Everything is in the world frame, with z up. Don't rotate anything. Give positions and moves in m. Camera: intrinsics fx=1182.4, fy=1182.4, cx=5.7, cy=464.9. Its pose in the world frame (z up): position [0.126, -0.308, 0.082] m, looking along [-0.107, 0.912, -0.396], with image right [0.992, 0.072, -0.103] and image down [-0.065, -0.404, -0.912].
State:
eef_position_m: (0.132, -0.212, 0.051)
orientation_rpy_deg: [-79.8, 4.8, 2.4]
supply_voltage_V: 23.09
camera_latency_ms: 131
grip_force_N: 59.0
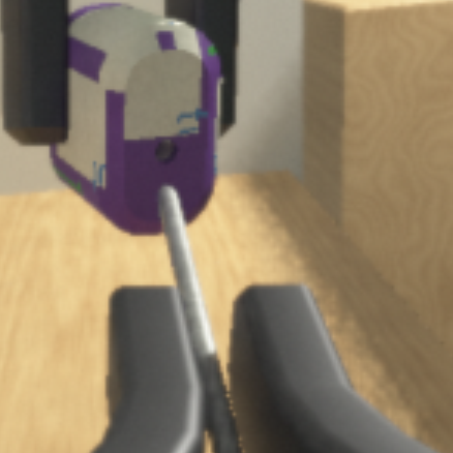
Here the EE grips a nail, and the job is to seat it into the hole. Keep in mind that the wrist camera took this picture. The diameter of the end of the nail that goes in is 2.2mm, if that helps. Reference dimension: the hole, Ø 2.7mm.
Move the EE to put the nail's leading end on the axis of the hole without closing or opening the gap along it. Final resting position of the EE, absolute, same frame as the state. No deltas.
(0.133, -0.212, 0.054)

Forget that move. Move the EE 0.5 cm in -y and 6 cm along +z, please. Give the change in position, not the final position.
(0.000, -0.005, 0.060)
